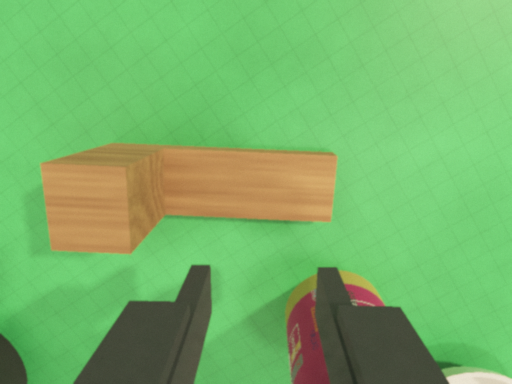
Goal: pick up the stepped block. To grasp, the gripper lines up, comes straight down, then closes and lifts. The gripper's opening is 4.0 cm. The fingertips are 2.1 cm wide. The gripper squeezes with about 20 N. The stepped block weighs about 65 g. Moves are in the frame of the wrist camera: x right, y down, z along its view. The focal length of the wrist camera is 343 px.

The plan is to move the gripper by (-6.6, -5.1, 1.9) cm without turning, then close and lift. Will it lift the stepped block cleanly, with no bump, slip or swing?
Yes
